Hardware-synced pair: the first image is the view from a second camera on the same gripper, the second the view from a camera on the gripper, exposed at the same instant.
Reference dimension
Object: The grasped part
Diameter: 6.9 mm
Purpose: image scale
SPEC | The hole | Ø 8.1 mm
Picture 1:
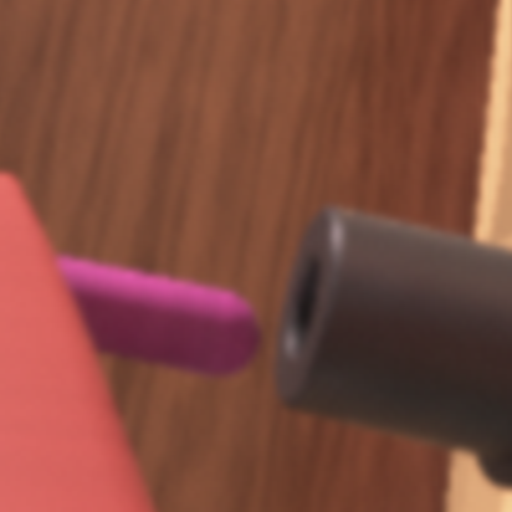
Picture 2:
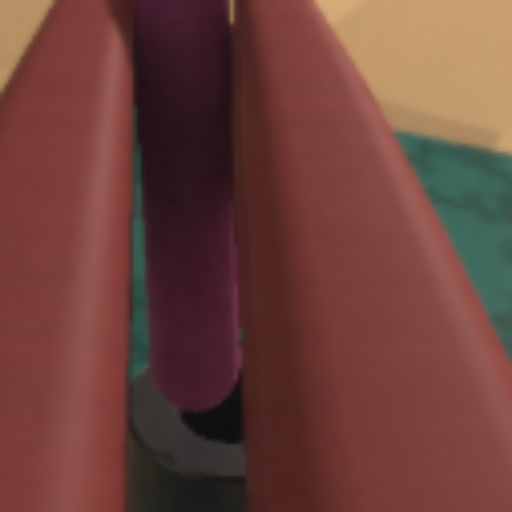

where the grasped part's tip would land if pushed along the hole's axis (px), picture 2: [195, 427]
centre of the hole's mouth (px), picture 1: [302, 305]
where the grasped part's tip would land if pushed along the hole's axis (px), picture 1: [293, 351]
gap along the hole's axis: 3 mm
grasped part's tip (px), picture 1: [258, 343]
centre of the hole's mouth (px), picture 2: [228, 403]
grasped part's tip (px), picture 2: [195, 398]

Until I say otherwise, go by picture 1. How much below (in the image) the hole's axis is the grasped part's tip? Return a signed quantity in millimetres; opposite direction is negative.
4

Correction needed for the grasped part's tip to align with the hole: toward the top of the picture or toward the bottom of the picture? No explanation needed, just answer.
up
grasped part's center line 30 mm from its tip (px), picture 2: [182, 64]
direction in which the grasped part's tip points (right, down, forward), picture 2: [0.04, 0.93, 0.38]
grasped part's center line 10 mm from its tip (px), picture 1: [135, 316]
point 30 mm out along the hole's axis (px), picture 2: [234, 80]
